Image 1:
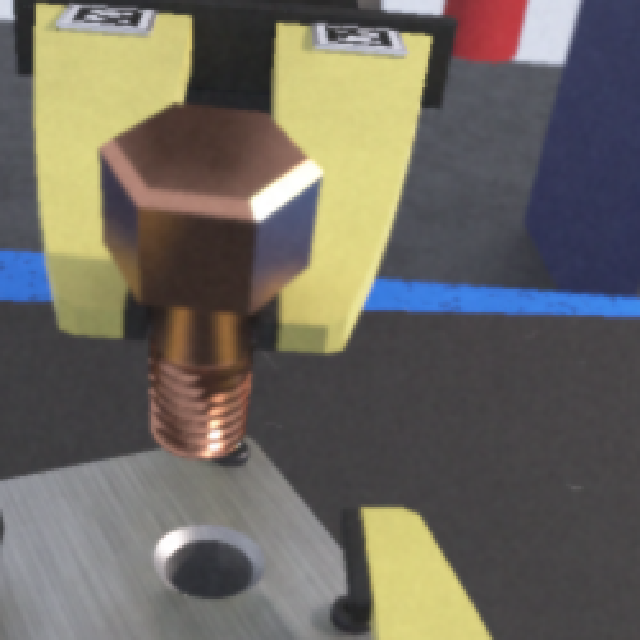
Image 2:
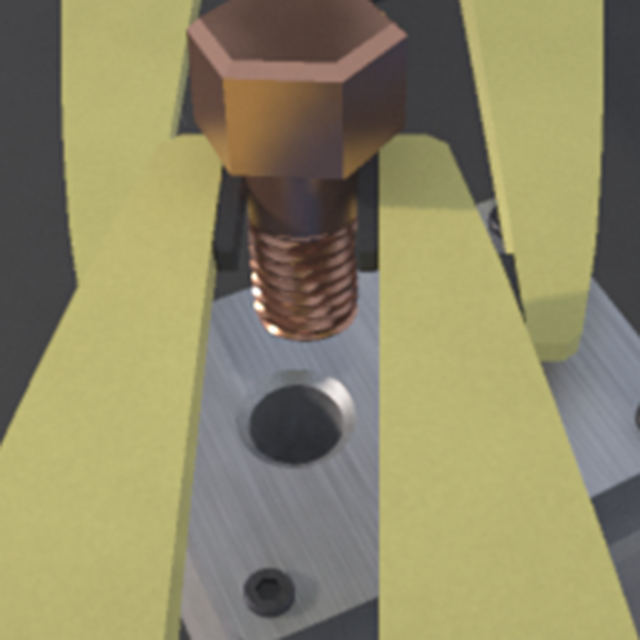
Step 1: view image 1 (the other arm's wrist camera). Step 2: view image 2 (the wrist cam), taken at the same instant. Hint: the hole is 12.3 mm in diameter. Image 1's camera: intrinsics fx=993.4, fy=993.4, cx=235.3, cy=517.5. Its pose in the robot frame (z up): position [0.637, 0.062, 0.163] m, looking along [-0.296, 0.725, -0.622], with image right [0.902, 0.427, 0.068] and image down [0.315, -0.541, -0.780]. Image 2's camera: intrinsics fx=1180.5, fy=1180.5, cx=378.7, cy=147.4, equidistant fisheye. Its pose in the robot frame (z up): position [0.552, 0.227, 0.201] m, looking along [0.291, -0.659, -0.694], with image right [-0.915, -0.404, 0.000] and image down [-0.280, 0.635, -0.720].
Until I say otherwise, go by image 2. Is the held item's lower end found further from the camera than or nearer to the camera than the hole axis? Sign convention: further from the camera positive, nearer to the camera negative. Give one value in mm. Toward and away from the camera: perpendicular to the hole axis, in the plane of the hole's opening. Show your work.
Image 2: tip at x=307, y=309, hole at x=295, y=417
Image 1: tip at x=198, y=428, hole at x=209, y=560
Let g be the gap along the axis, d the offset away from image 2's camera, and s the offset to the right in image 2
s ≈ 2.5 mm
In image 2 it looks 12.1 mm out along the axis: 0.55 g + 0.84 d - 0.01 s = 12.1
In image 1 it looks 16.0 mm out along the axis: 0.75 g - 0.65 d - 0.07 s = 16.0
Solving: g = 21.7 mm, d = 0.2 mm
Final answer: 0.2
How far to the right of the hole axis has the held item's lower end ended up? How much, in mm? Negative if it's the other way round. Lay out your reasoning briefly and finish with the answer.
Tip at x=307, y=309, hole at x=295, y=417
Gap along the axis ≈ 21.7 mm
Pushed straight in, it lands at x=315, y=414
Its miss has a component of 19.8 px to the right
Scale that way ≈ 7.83 px/mm
Offset = 19.8 / 7.83 = 2.5 mm
Final answer: 2.5
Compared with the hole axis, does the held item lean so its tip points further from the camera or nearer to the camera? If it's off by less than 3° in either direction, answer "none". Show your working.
Tip at x=307, y=309
30 mm back along its center line: x=297, y=80
If it were straight, that would be at x=293, y=113
The difference has a component of 36.7 px further from the camera
At about 6.81 px/mm, that's 36.7 / 6.81 = 5.4 mm
Its rear end leans asin(5.4 / 30) = 10° that way, so its tip points nearer to the camera
Final answer: nearer
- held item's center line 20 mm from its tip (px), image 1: x=204, y=293
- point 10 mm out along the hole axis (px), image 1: x=213, y=502
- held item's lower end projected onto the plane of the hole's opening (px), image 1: x=191, y=561
